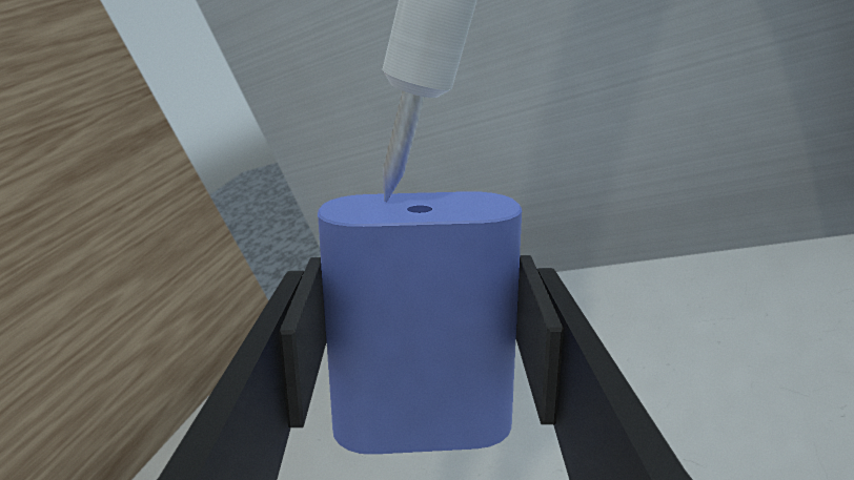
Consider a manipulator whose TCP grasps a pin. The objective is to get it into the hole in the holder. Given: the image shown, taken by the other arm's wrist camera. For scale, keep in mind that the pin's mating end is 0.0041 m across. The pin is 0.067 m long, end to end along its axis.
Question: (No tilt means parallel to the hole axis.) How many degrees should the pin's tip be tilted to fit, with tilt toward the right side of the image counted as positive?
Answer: 15°
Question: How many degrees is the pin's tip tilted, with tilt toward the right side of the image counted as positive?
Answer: -15°
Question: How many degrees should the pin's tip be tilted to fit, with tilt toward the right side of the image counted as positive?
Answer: 15°
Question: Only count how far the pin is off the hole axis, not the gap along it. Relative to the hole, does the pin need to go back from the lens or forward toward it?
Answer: Forward toward the lens, 3.7 mm.
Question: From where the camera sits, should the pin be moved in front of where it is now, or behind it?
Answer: in front
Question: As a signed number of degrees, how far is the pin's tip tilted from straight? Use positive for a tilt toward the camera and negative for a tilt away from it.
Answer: -4°
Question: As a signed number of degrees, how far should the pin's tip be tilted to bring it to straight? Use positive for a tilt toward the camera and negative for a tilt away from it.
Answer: +4°
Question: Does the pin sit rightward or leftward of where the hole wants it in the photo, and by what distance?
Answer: Leftward, 6.2 mm
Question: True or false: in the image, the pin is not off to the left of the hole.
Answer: False
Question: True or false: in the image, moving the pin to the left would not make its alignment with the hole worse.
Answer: False
